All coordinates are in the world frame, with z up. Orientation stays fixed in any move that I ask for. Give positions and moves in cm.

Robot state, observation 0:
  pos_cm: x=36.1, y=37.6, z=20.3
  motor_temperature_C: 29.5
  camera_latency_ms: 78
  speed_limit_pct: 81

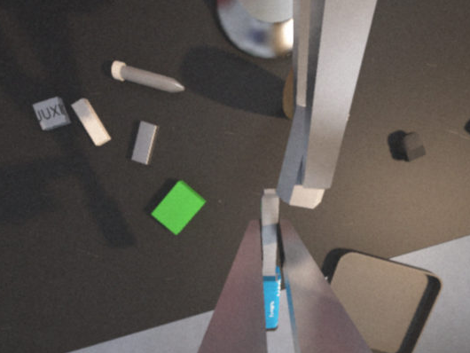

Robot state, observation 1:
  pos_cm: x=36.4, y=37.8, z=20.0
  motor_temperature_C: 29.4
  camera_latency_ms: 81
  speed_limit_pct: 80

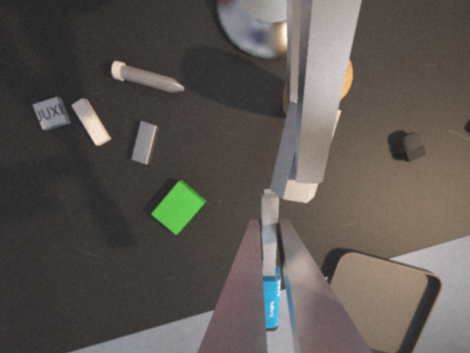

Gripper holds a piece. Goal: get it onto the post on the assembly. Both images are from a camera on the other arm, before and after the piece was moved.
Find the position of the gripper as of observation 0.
x=36.1, y=37.6, z=20.3
